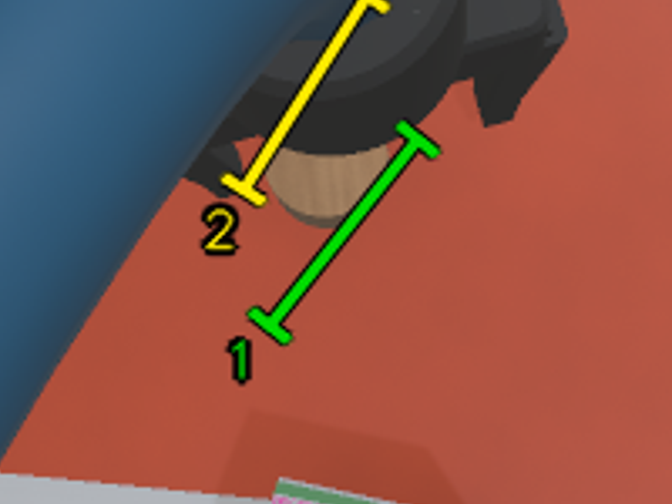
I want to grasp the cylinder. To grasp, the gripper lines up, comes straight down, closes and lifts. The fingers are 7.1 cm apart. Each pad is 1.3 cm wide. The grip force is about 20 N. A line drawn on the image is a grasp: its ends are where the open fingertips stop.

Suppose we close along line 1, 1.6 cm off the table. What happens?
A finger catches its edge, and pushes it aside.
